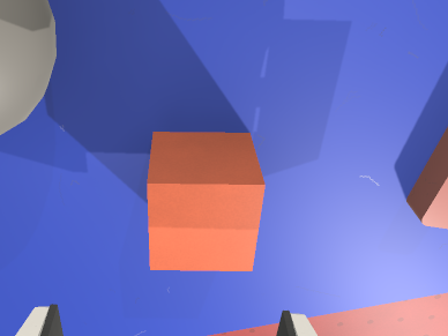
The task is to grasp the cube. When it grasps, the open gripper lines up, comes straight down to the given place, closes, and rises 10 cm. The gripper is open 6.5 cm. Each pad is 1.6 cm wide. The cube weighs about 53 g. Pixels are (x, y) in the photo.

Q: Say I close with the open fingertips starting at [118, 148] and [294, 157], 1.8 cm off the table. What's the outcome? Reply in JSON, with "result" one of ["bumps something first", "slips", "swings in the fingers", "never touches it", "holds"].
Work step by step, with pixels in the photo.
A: Way in: clear.
The fingers overlap it by 2.1 cm from their tips.
Width at the pads: 3.8 cm
Once gripped, the pads press on it head-on.
Weight: about 53 g
Center of mass: [201, 199], 1.8 cm horizontally from the middle of where it's gripped
The pads can hold that.
Answer: {"result": "holds"}
